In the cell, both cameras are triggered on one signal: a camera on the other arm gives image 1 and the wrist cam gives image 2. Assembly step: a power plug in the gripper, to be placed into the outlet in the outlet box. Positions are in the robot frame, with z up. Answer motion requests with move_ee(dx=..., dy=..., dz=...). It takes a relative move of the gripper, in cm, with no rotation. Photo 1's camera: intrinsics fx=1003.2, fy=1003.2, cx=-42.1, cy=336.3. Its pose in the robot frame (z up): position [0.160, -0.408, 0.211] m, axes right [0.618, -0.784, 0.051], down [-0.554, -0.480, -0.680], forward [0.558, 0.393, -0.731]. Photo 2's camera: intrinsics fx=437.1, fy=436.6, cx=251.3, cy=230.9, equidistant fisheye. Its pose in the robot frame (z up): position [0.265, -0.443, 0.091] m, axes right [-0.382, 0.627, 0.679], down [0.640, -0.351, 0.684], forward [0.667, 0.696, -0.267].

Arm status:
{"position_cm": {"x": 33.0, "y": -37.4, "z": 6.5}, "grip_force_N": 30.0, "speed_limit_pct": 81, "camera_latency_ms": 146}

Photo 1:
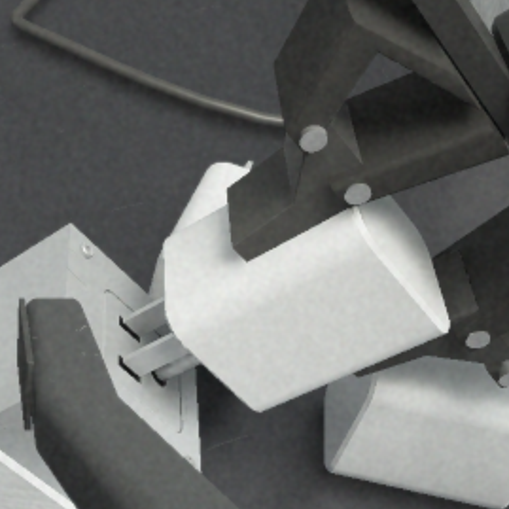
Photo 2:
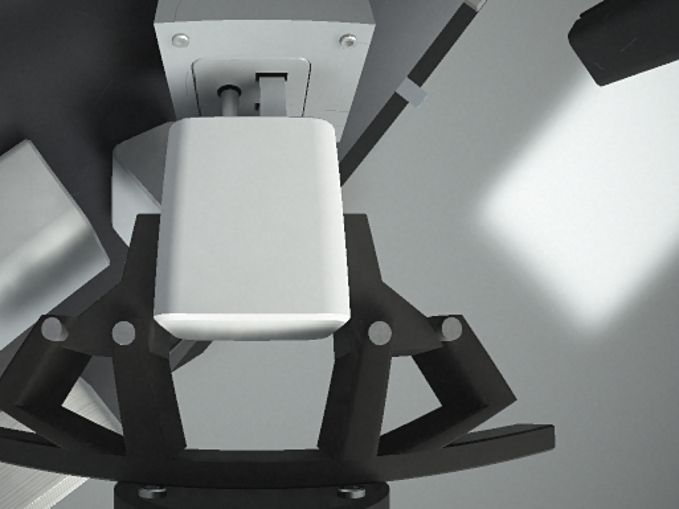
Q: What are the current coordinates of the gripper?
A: {"x": 33.0, "y": -37.4, "z": 6.5}
